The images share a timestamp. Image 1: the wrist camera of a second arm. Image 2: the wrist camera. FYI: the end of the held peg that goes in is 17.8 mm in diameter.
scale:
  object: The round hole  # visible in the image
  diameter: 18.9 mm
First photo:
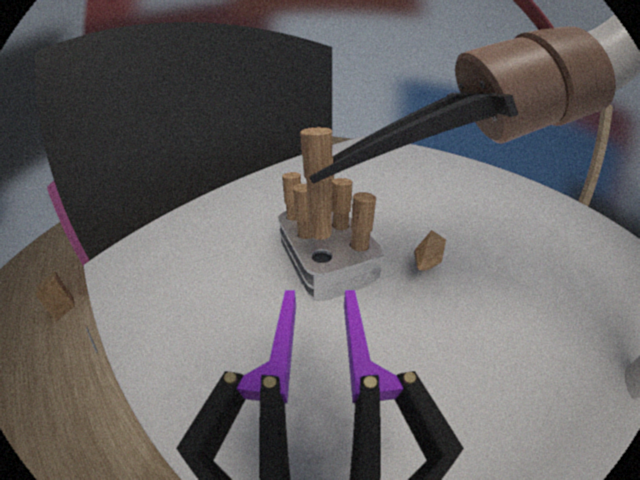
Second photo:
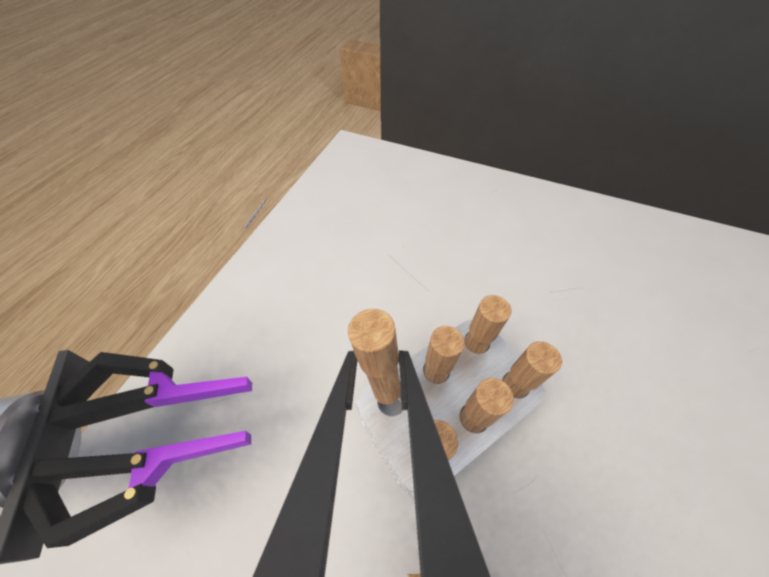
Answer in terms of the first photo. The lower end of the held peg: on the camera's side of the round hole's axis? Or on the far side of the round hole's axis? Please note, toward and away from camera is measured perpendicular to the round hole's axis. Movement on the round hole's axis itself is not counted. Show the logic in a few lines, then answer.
The first photo: tip at [320, 232], round hole at [321, 255]
The second photo: tip at [387, 390], round hole at [391, 401]
Let g be the gap along the axis, d the offset away from the first photo's camera, and s the offset to the right in the first photo
s ≈ -0.6 mm
In the first photo it looks 19.2 mm out along the axis: 0.78 g + 0.63 d = 19.2
In the second photo it looks -3.4 mm across the axis (right is positive): 0.96 d + 0.27 s = -3.4
Solving: g = 27.3 mm, d = -3.4 mm
Answer: camera's side
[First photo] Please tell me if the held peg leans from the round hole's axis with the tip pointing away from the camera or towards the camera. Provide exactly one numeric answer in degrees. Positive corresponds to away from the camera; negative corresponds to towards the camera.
5
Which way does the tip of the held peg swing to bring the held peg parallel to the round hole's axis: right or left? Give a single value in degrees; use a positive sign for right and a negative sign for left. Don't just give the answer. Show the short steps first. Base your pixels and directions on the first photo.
Tip at [320, 232]
50 mm back along its center line: [318, 177]
If it were straight, that would be at [320, 175]
The difference has a component of 1.9 px left
At about 1.39 px/mm, that's 1.9 / 1.39 = 1.4 mm
Its top leans asin(1.4 / 50) = 2° that way, so its tip points right
Answer: -2
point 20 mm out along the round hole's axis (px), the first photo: [321, 237]
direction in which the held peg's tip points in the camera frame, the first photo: [0.04, 0.77, 0.64]
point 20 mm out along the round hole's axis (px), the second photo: [392, 393]
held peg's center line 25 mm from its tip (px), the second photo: [383, 376]
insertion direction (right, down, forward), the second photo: [0.00, 0.55, 0.83]
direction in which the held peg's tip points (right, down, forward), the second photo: [0.09, 0.56, 0.82]
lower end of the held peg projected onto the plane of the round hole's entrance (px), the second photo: [386, 401]
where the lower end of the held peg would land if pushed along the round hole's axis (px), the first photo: [321, 258]
